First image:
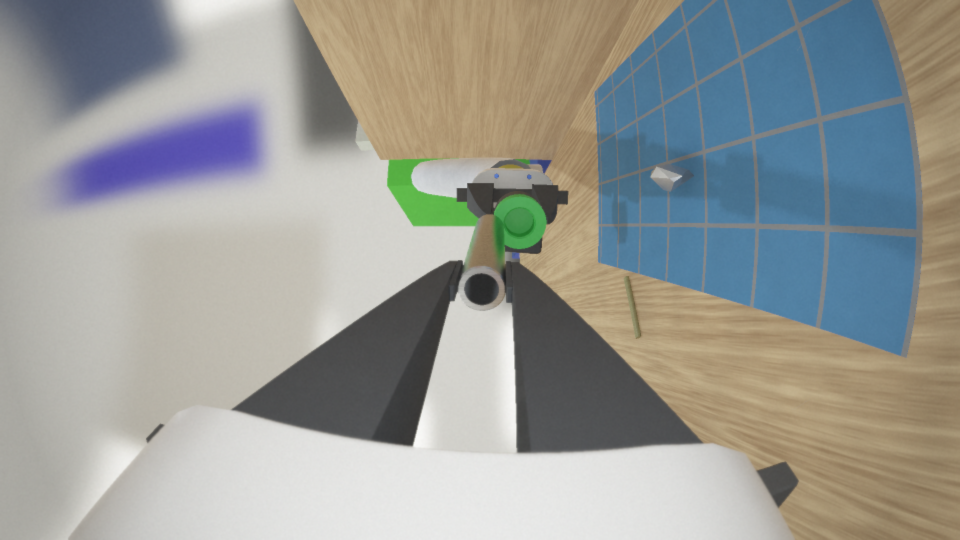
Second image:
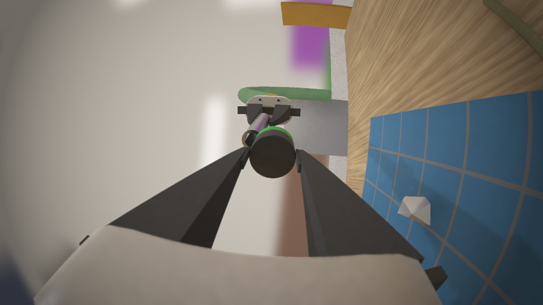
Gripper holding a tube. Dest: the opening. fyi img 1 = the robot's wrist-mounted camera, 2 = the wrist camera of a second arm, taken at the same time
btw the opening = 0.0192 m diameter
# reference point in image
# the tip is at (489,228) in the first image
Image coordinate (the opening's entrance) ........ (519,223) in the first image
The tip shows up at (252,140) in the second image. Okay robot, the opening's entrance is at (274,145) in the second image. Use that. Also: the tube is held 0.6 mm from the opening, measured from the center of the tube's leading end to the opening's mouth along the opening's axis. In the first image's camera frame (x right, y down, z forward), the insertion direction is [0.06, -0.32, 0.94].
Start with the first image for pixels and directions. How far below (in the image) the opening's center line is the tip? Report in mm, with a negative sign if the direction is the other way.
+4
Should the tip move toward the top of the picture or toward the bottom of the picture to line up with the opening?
Up
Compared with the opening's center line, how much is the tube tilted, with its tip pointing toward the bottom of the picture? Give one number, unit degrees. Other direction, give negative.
0
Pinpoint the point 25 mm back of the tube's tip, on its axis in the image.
(488,238)
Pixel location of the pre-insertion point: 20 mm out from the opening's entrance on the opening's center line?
(521,230)
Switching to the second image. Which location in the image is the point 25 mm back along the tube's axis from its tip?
(255,133)
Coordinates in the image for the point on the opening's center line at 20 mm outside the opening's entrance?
(275,139)
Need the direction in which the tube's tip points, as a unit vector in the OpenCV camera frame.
[-0.06, 0.32, -0.95]
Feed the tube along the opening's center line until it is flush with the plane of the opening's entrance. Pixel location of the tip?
(251,140)
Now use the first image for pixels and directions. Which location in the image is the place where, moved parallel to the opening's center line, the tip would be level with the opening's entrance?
(489,228)
